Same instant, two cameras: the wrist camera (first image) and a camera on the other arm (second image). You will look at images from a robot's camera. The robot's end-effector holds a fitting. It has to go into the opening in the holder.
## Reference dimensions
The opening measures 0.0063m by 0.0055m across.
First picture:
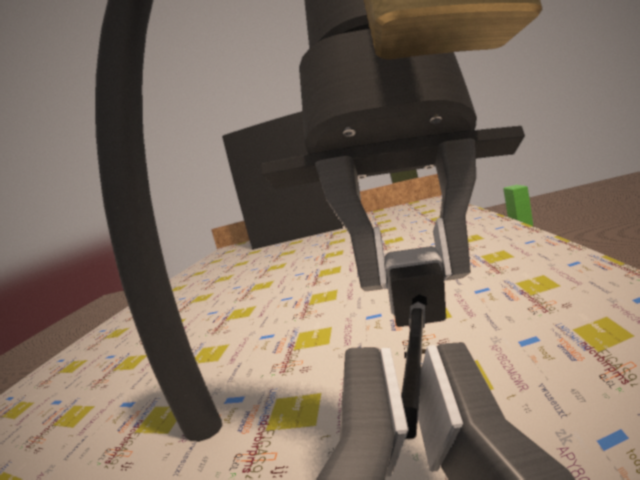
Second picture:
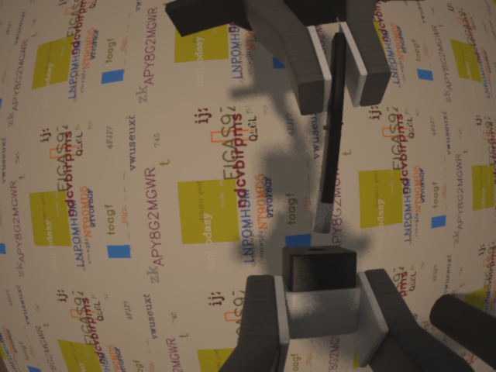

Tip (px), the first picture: (417, 309)
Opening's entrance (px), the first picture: (419, 301)
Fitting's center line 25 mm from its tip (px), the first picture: (415, 341)
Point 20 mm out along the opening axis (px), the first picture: (426, 332)
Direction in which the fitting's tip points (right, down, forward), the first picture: [0.27, -0.18, 0.95]
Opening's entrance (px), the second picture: (316, 249)
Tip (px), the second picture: (320, 231)
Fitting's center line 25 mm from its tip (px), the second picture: (331, 149)
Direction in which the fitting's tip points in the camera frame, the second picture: [-0.11, 0.99, 0.07]
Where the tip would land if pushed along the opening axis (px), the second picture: (320, 249)
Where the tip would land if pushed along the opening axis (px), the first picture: (416, 302)
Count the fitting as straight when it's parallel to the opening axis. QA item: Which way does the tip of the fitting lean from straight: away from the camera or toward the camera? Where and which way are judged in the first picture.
The tip leans 10° away from the camera.
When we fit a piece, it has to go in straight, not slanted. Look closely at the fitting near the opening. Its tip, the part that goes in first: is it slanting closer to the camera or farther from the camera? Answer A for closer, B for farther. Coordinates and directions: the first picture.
B
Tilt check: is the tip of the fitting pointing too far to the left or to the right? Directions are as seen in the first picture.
right
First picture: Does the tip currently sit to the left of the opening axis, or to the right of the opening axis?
Left
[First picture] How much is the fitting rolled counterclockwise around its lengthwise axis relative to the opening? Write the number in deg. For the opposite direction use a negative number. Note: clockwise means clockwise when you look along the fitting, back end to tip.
-4
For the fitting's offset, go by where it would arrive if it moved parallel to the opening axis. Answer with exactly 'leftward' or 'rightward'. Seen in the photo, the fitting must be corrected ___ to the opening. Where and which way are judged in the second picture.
leftward
